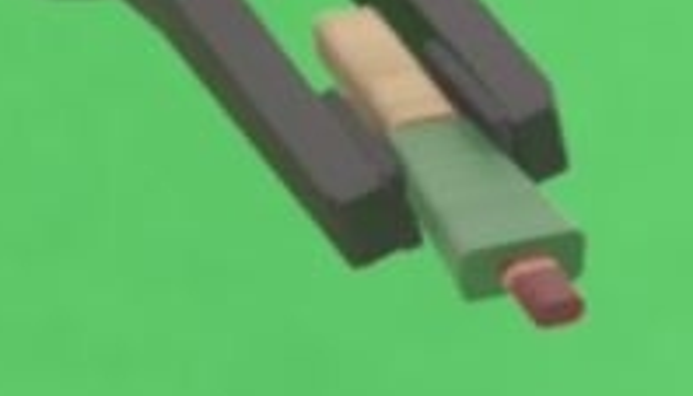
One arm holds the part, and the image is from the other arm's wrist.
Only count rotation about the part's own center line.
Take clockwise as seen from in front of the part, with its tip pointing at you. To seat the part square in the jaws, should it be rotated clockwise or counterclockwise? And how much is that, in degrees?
Counterclockwise, 15 degrees
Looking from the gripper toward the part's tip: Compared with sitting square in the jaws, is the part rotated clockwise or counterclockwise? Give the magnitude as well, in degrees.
Counterclockwise, 15 degrees
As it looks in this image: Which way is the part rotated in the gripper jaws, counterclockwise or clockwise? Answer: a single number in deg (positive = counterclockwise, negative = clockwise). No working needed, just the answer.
-15
